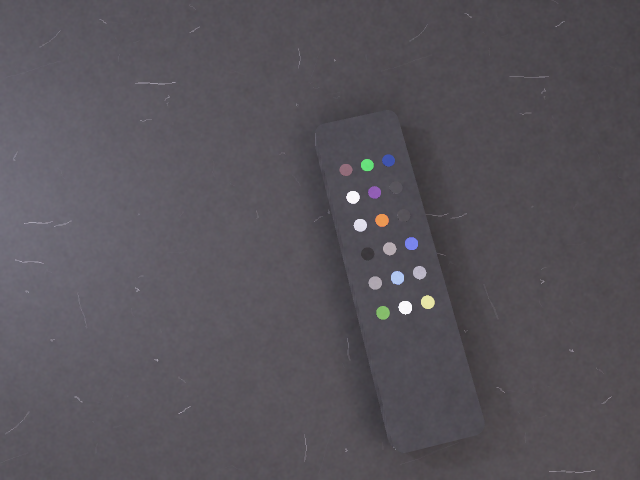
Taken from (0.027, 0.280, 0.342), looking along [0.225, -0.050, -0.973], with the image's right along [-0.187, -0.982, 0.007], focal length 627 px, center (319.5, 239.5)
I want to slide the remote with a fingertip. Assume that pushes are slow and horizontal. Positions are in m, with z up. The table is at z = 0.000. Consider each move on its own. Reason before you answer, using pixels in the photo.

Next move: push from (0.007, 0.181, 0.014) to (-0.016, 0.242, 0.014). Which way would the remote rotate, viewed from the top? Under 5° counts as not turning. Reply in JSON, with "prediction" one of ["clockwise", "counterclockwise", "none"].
Center of mass: (393, 273)
Path: (512, 390) to (406, 461)
Looking along the push, its line passes 0.083 m left of the center of mass.
Pushing on the left turns it clockwise.
Answer: {"prediction": "clockwise"}

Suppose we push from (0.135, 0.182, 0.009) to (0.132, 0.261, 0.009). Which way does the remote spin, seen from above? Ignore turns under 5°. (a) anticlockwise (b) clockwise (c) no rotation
Center of mass: (393, 273)
Path: (449, 161) to (314, 192)
Looking along the push, its line passes 0.055 m right of the center of mass.
Pushing on the right turns it counterclockwise.
Answer: a

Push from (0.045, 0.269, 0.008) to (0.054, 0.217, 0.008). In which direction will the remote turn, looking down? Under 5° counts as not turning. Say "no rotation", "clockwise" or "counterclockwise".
Center of mass: (393, 273)
Path: (328, 349) to (421, 315)
Looking along the push, its line passes 0.026 m right of the center of mass.
Pushing on the right turns it counterclockwise.
Answer: counterclockwise
